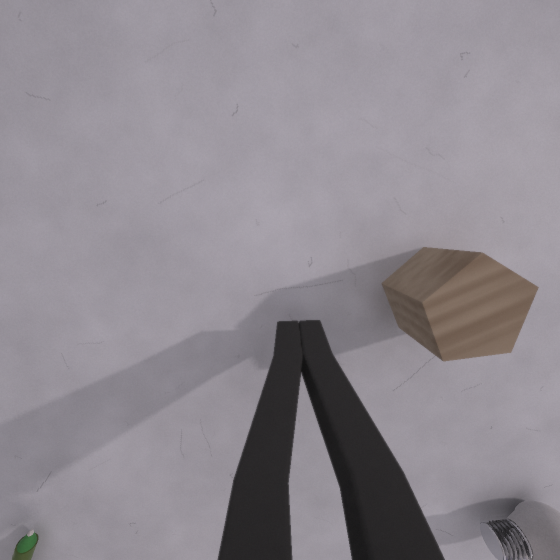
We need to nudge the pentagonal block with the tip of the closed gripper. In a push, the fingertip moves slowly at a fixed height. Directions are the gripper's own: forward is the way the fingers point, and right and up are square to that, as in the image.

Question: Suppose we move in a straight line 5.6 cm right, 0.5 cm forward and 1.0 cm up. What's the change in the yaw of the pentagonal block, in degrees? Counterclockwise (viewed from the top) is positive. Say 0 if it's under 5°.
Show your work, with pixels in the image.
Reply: The push goes from (298, 332) to (414, 306).
In the image, it goes mostly right.
The center of mass is at (447, 300). Projected to the push's height, it's at (442, 298).
The push's line passes through the center of mass.
Pushing right, through the center of mass, slides it with almost no turn.
Answer: 0
